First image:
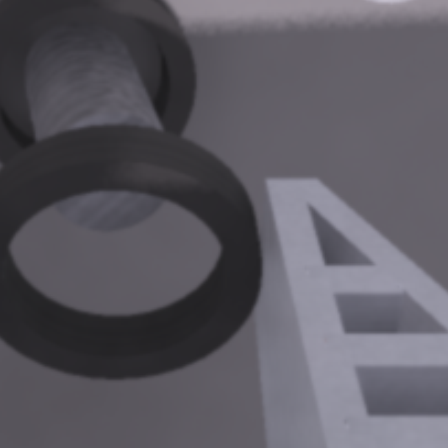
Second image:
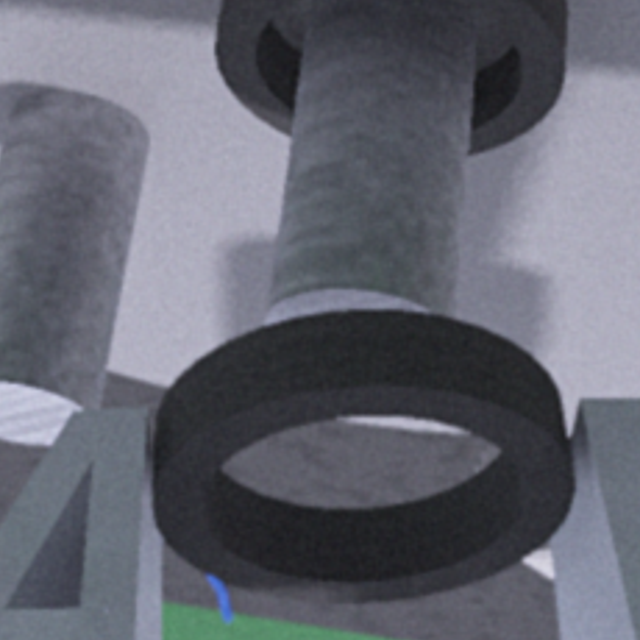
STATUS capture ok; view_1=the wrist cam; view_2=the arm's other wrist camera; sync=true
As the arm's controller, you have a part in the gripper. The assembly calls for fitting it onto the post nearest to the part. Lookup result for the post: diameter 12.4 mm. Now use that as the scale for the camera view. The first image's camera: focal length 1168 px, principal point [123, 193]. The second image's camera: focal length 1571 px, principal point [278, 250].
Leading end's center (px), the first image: [115, 237]
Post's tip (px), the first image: [110, 173]
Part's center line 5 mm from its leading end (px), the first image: [115, 275]
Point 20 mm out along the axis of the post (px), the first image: [145, 283]
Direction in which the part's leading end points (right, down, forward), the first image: [0.00, -0.62, 0.79]
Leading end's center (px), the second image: [358, 429]
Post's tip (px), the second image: [358, 333]
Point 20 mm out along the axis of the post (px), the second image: [325, 634]
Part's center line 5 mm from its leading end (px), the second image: [362, 499]
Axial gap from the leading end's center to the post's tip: 7.8 mm
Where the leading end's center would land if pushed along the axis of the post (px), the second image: [370, 316]
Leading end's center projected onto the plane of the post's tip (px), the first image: [104, 198]
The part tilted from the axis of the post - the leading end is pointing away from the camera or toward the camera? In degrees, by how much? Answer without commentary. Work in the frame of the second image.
11.2° away
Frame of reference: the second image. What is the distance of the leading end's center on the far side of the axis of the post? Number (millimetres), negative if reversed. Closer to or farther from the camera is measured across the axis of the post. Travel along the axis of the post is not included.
-2.6
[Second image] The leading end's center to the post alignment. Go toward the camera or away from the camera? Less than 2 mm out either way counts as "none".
Away
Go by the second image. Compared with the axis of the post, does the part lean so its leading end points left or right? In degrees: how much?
8.3° left
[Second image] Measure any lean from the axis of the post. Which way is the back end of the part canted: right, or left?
It's canted right.
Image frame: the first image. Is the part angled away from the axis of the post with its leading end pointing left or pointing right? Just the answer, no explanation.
Right
